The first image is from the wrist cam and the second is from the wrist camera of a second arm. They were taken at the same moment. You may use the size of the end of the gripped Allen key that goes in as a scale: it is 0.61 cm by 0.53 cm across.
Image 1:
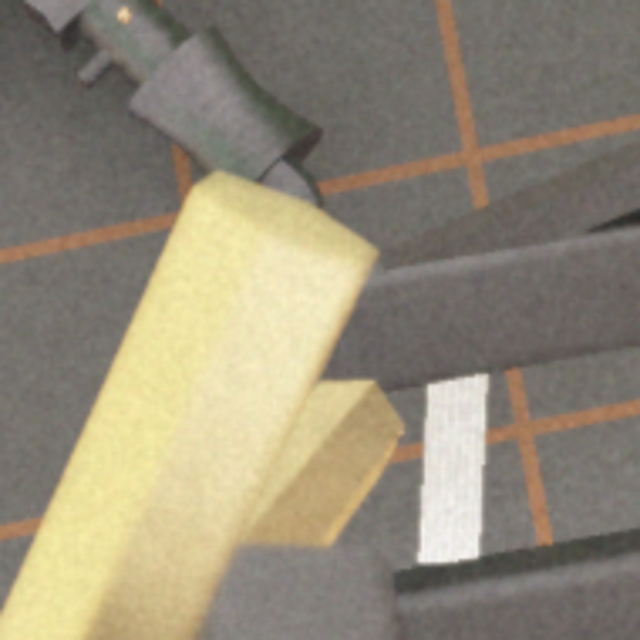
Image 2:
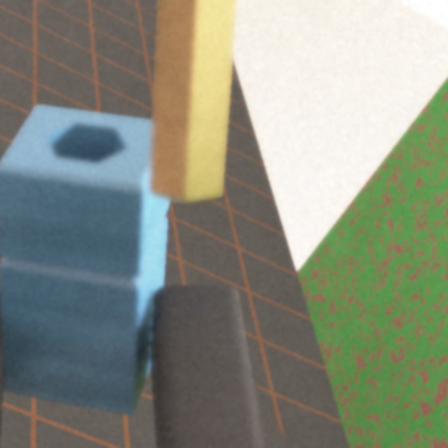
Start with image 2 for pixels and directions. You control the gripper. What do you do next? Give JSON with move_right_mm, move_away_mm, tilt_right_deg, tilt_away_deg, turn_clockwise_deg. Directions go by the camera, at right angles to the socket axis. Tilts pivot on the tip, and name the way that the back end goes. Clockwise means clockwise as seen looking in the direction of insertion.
{"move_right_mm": -7.7, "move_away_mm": 8.0, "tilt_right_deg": 0, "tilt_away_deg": -12, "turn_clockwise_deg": -20}

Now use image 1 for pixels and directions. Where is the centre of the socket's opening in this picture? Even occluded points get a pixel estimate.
[223, 575]

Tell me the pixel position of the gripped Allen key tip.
[351, 427]

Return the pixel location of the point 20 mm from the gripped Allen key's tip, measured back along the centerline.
[278, 517]

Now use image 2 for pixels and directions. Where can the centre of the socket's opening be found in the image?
[86, 142]

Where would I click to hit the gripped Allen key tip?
[185, 191]

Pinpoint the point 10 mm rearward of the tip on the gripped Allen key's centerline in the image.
[193, 55]

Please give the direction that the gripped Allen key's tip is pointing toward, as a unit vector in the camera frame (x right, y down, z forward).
[-0.02, 0.89, 0.46]

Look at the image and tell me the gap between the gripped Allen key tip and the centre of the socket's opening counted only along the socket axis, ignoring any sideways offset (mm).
1

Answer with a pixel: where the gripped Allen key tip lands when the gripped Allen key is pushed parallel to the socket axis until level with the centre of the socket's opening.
[184, 199]

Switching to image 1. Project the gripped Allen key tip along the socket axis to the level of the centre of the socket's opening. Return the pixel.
[350, 424]
